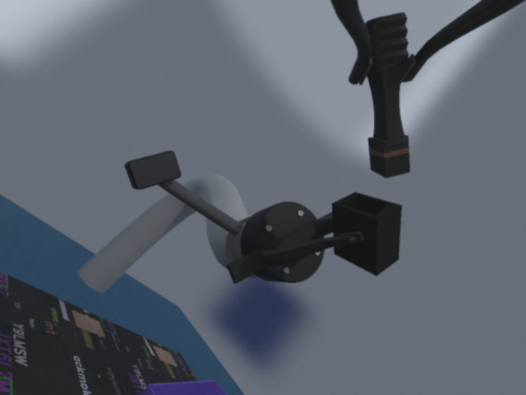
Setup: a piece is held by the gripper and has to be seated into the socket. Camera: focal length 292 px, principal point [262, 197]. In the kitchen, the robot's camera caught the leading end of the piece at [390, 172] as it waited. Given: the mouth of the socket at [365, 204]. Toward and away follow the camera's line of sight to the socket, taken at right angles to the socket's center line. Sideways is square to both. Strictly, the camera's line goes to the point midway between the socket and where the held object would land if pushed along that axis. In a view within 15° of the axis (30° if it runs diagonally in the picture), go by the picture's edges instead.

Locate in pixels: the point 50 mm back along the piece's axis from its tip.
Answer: [384, 83]
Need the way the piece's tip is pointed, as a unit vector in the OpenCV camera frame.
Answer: [0.18, 0.95, 0.27]
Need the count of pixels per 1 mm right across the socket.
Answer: 1.9
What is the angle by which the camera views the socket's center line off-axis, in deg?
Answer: 65 degrees
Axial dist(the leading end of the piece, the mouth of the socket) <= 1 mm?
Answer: No
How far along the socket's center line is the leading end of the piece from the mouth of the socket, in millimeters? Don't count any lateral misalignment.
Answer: 12 mm
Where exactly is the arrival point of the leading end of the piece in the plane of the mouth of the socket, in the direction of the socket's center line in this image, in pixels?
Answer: [389, 190]
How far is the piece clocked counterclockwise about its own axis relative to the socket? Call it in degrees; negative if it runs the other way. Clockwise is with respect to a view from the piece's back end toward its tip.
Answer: -35
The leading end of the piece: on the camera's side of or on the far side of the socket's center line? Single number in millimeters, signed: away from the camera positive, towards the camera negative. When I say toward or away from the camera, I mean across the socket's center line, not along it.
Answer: +20
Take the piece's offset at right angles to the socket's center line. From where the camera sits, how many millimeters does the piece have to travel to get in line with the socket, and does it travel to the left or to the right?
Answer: 13 mm, to the left
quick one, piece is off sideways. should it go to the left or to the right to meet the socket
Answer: to the left
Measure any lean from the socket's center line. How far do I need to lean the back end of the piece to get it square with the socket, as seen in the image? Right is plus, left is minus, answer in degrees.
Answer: 5°
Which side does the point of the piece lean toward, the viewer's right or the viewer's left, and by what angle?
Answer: The viewer's right, 5°
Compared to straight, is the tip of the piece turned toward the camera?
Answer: Yes
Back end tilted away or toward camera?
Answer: away
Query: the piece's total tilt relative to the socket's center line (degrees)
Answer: 8 degrees
